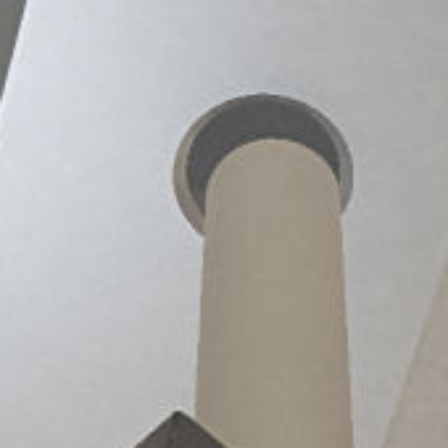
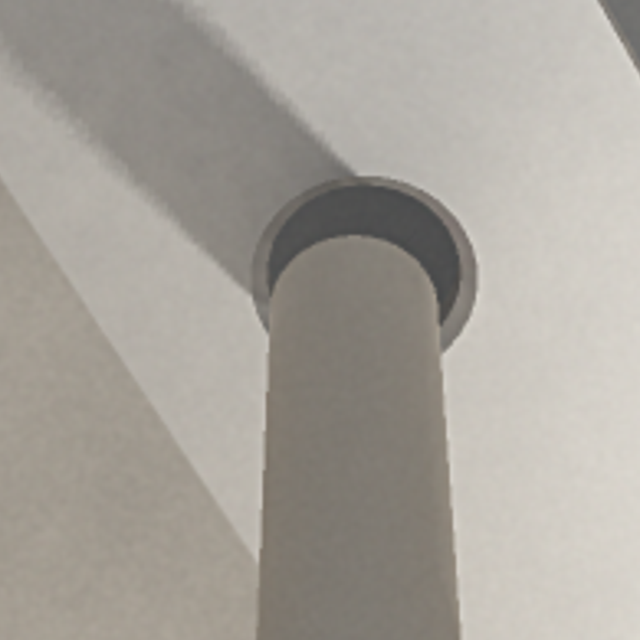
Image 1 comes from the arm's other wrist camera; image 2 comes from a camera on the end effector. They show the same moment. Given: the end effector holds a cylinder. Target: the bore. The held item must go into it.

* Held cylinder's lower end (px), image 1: x=272, y=199
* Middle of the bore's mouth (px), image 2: x=364, y=280
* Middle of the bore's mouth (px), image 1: x=263, y=177
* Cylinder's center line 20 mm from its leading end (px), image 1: x=273, y=327
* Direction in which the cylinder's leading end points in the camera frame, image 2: [0.01, -0.42, 0.91]
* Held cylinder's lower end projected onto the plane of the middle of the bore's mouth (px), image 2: x=353, y=286
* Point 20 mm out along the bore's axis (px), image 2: x=365, y=428

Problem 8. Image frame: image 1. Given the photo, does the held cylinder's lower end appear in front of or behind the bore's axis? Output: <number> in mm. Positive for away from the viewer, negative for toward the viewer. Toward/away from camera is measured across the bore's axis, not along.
+0.1
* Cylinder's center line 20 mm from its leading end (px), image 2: x=356, y=466
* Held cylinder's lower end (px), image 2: x=354, y=312
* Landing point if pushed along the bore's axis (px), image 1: x=272, y=178
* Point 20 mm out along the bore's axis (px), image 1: x=263, y=300

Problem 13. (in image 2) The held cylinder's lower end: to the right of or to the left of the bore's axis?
Left

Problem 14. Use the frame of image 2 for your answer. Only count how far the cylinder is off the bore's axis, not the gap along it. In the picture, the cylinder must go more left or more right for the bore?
More right
